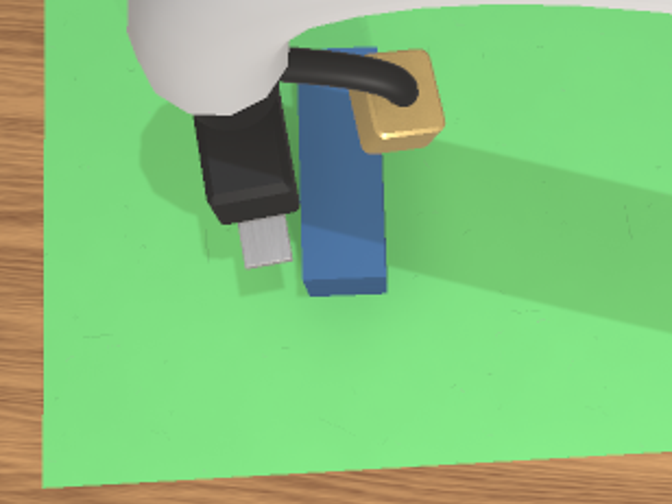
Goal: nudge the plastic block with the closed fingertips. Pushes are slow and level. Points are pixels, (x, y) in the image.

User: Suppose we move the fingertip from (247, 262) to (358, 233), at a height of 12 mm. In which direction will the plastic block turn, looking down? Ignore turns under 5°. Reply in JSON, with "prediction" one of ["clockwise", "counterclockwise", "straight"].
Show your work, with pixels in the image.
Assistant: In the image, it goes mostly right.
The center of mass is at (342, 173). Projected to the push's height, it's at (343, 178).
The push's line passes below the center of mass.
Pushing right, below the center of mass, turns it counterclockwise.
Answer: {"prediction": "counterclockwise"}
